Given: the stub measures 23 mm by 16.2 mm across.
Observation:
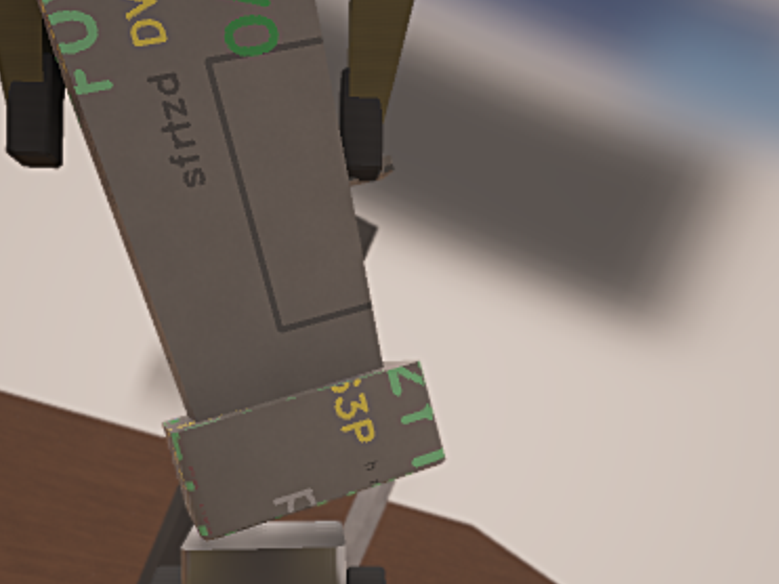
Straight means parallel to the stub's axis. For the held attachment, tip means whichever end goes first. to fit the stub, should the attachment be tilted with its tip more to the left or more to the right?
left
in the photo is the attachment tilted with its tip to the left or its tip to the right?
right
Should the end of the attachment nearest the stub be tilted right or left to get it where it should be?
left
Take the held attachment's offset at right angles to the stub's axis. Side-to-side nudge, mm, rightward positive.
-6.4 mm
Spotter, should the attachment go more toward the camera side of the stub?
No
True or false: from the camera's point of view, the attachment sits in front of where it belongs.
True
